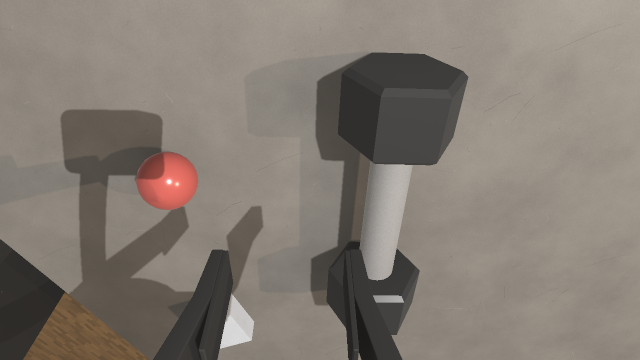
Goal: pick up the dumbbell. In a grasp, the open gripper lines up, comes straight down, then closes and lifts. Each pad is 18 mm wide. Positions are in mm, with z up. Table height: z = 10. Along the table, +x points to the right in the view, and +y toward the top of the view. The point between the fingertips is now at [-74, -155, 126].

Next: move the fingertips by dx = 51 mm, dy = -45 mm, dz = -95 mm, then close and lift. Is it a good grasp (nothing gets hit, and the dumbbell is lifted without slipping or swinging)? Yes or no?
Yes

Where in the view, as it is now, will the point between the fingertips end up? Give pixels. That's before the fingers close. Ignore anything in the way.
[379, 204]

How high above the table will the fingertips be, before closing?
22 mm
